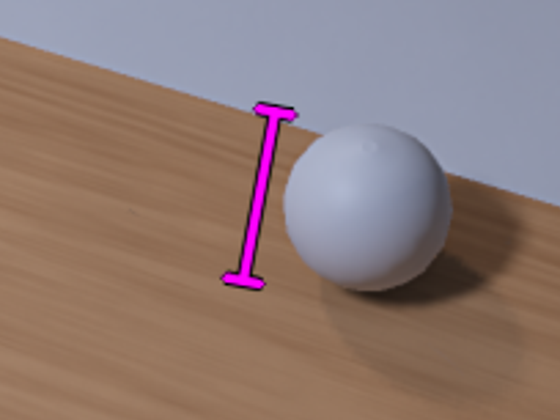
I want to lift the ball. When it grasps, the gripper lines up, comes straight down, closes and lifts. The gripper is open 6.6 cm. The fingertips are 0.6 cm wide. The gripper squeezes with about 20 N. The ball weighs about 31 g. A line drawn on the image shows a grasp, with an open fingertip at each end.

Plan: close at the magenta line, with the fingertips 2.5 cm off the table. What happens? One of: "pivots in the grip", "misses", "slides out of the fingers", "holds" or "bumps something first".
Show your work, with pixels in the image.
Open fingertips: (243, 280) and (275, 112)
Way in: clear.
Between the pads: nothing. They close 0.4 cm to the side of it.
Answer: misses
